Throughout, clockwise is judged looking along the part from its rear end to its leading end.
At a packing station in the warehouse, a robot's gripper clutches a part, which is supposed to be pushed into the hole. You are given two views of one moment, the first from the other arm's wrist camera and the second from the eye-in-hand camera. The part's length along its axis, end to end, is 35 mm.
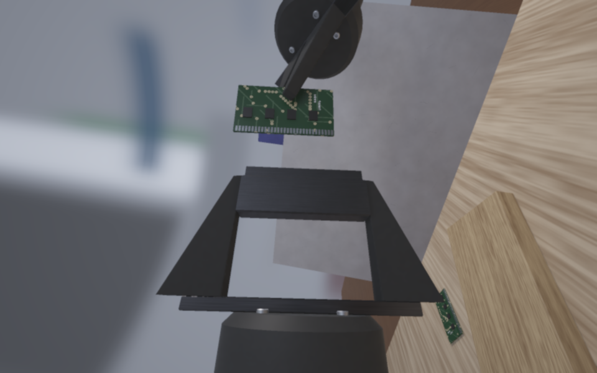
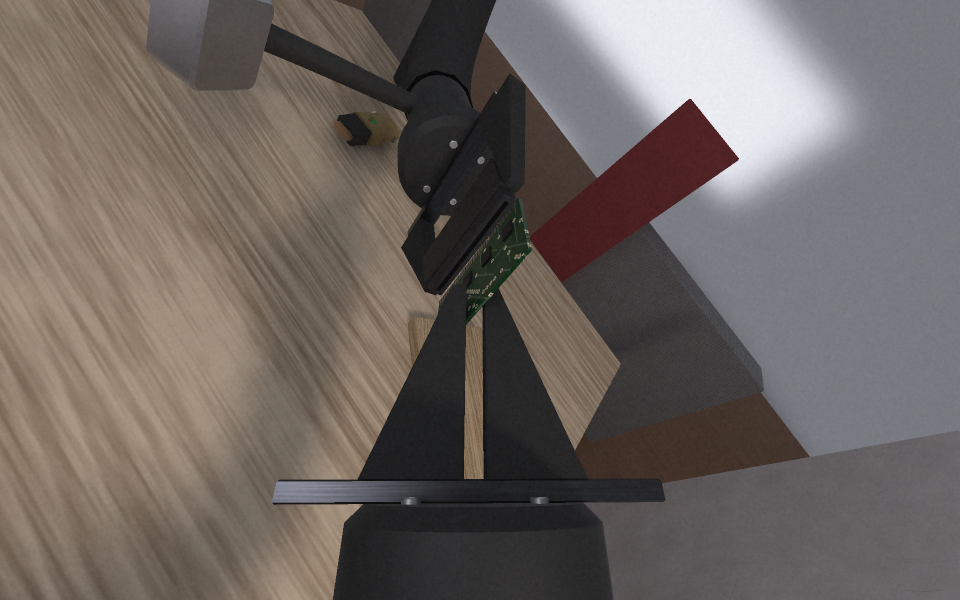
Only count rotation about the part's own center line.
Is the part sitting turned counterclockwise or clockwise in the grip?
clockwise
